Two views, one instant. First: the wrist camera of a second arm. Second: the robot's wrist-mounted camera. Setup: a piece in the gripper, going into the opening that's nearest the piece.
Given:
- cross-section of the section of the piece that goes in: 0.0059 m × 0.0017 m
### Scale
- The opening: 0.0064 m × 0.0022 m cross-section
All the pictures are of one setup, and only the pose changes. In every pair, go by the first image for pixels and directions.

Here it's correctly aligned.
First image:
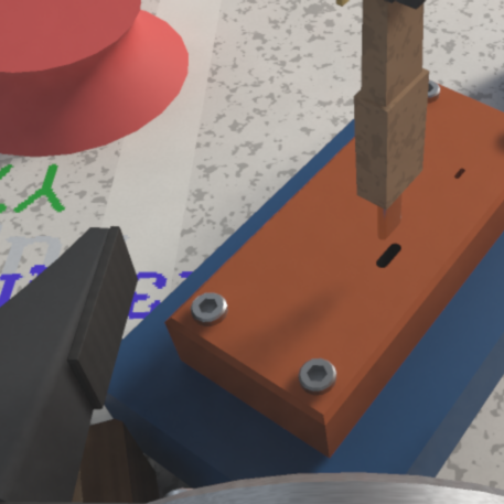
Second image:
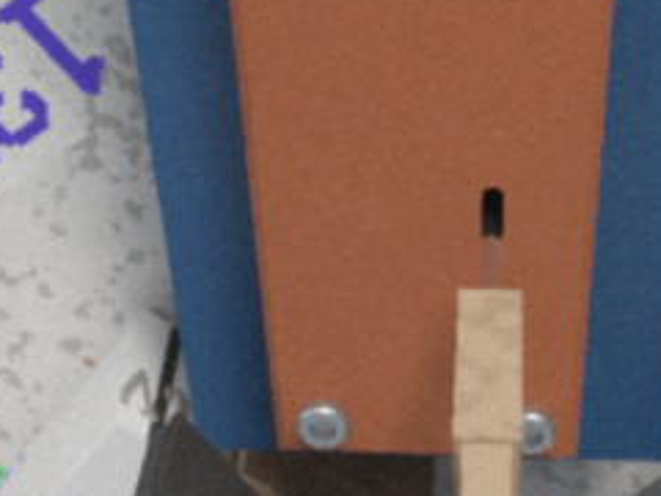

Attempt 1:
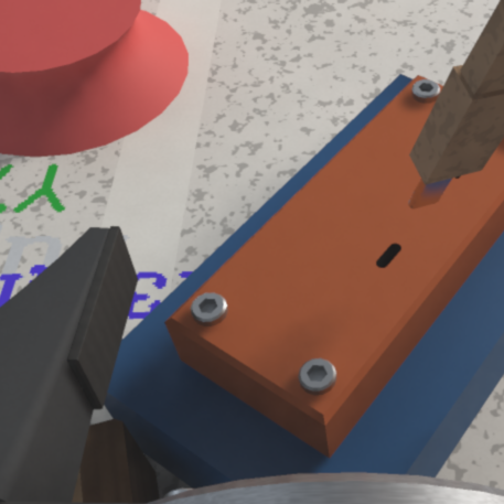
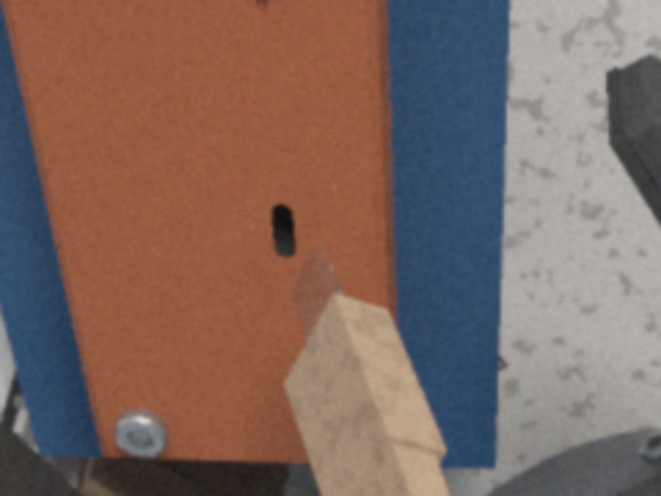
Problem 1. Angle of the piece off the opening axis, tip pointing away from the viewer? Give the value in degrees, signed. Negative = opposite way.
9
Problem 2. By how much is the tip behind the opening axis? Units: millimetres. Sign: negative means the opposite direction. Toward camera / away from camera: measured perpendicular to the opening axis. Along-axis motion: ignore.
1.7
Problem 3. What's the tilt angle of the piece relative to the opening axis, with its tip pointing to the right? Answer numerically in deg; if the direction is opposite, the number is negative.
-15
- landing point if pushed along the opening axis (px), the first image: [419, 249]
